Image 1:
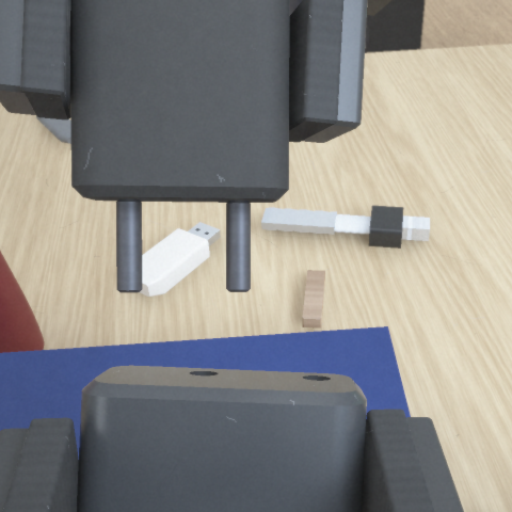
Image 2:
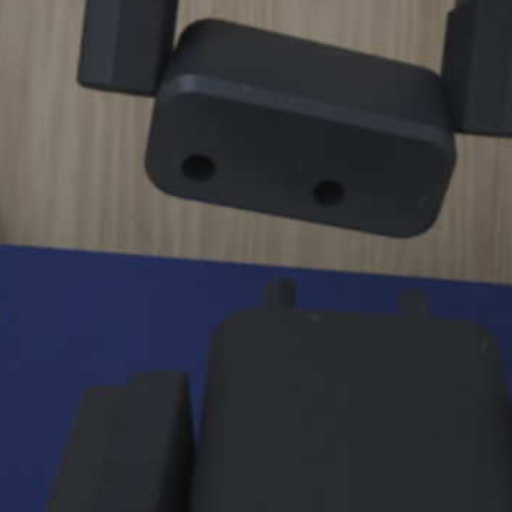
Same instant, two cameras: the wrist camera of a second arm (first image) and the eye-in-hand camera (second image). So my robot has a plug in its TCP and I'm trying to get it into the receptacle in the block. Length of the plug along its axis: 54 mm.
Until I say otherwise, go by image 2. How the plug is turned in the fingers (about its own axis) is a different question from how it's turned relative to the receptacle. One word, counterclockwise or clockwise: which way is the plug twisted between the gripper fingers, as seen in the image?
clockwise
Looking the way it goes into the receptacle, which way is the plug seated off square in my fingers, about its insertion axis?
Clockwise
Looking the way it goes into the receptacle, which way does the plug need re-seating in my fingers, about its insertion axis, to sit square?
Counterclockwise
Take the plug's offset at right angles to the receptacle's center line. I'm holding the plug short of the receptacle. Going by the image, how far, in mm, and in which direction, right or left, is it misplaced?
13 mm, right
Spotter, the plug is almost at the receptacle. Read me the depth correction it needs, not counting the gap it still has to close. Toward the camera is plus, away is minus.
+10 mm
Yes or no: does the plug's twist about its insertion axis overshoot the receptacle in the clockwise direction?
No
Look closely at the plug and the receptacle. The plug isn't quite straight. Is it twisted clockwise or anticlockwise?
anticlockwise
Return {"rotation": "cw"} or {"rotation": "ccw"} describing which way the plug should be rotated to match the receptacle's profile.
{"rotation": "cw"}
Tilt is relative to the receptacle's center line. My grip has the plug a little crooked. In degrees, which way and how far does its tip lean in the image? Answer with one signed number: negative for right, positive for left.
3°
